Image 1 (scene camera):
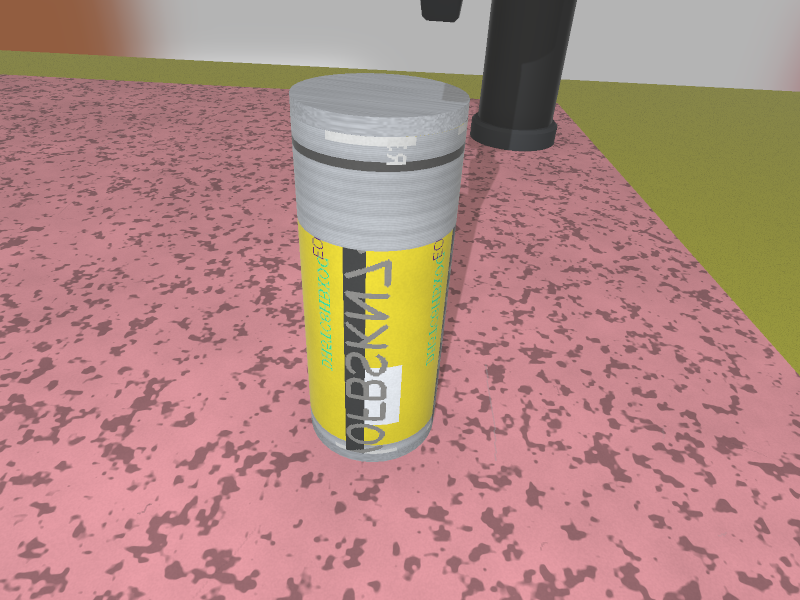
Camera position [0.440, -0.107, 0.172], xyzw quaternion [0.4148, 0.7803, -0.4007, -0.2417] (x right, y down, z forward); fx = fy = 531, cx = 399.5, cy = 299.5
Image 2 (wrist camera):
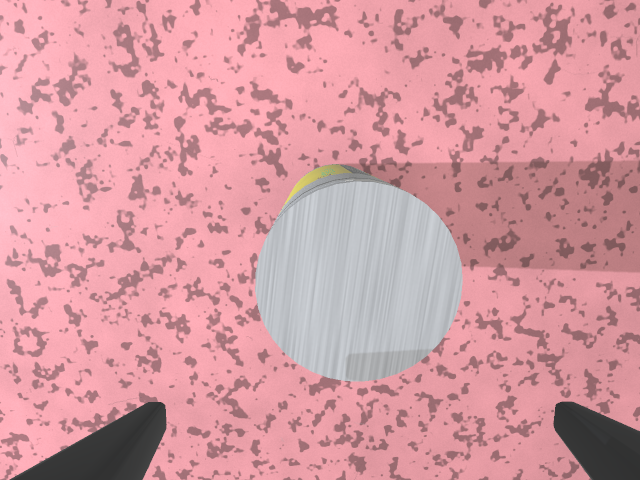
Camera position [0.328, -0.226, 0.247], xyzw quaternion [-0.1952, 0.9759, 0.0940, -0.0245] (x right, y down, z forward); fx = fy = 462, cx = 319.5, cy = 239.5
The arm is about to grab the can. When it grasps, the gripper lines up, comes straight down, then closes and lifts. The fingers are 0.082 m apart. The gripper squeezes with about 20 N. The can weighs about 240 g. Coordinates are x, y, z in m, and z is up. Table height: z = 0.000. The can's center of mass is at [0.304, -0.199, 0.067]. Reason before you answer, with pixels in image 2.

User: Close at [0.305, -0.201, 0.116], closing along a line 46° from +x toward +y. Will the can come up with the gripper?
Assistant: Open fingertips: [228, 313] and [488, 204]
Their height above the table: 0.116 m
Way in: clear.
The fingers overlap it by 0.018 m from their tips.
Width at the pads: 0.052 m
Once gripped, the pads press on it head-on.
Weight: about 240 g
Center of mass: [343, 236], 0.003 m horizontally from the middle of where it's gripped
The pads can hold that.
Answer: Yes.
